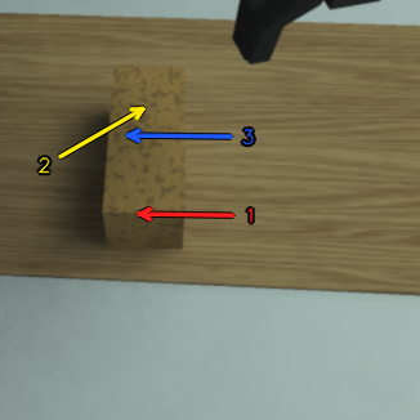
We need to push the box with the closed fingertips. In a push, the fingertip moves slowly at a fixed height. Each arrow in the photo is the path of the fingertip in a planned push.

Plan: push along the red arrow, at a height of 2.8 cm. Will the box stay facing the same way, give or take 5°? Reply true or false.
false

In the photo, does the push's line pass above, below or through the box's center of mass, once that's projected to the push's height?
Below it

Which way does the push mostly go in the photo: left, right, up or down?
left

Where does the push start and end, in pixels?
From (232, 215) to (139, 213)
